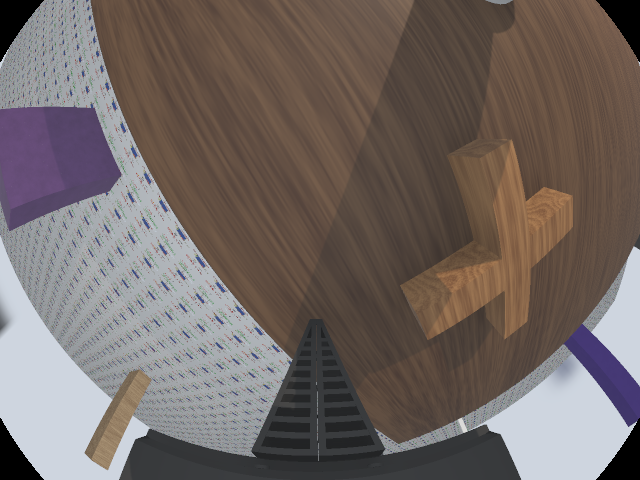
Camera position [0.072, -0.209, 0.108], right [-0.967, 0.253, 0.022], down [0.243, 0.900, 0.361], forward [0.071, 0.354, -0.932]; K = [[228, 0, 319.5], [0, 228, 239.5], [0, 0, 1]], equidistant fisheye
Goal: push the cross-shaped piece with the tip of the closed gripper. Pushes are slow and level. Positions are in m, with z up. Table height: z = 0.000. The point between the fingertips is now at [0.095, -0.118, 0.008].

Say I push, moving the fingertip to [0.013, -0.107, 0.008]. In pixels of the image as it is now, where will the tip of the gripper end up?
[446, 306]

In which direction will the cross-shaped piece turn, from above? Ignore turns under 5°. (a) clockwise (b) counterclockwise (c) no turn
b

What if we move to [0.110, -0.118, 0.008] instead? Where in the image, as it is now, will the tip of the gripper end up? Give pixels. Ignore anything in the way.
[292, 333]

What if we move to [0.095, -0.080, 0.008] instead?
[330, 365]

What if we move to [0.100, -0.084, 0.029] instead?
[322, 387]
